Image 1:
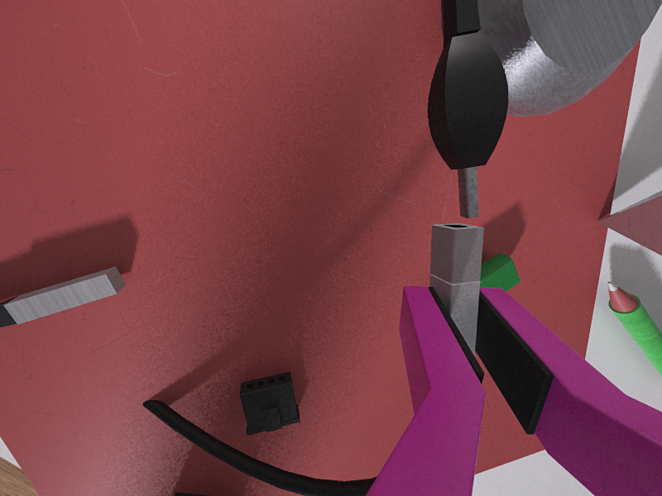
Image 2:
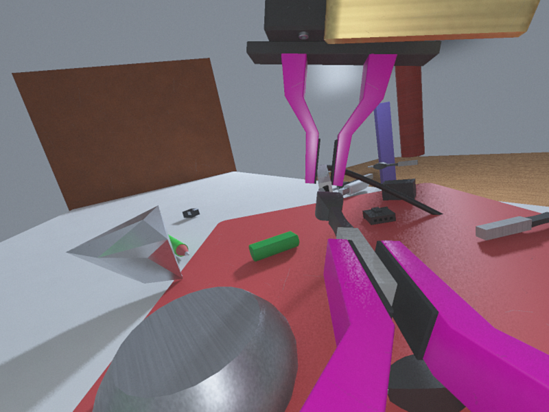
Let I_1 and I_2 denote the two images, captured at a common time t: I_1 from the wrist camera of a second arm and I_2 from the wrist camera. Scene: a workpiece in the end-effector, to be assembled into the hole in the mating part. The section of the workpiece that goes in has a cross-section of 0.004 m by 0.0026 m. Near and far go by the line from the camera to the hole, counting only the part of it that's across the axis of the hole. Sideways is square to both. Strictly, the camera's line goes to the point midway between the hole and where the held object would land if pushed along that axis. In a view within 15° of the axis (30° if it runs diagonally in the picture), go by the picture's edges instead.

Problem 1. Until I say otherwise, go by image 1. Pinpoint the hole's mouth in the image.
(456,226)

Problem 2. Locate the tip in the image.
(469,216)

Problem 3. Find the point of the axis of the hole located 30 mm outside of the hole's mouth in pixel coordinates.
(465,64)

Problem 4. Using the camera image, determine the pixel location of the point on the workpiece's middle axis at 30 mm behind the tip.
(461,53)

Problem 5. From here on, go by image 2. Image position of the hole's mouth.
(325,189)

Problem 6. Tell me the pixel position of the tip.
(320,191)

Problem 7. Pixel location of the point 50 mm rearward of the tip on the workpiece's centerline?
(346,236)

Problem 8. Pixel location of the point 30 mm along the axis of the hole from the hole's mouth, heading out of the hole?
(330,212)

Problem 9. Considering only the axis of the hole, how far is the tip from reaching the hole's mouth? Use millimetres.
1.9 mm

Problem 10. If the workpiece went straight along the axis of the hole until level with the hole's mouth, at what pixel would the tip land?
(320,190)

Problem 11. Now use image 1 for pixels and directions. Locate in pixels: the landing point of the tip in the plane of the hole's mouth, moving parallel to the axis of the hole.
(469,225)

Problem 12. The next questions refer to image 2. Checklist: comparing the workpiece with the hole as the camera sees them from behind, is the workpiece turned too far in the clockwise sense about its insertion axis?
Yes

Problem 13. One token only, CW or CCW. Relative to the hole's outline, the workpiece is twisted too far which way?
CW

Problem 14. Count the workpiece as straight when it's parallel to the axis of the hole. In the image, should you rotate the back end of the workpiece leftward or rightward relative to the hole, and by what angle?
Leftward, 7.1°

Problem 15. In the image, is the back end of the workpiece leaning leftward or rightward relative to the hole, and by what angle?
Rightward, 7.1°

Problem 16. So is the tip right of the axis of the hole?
No

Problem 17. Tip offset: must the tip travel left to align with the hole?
No

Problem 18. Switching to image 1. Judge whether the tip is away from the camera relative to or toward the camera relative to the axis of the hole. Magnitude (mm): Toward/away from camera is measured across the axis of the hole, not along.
Away, 1.5 mm

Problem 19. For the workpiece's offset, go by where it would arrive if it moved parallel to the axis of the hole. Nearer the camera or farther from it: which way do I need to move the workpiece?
Nearer the camera.
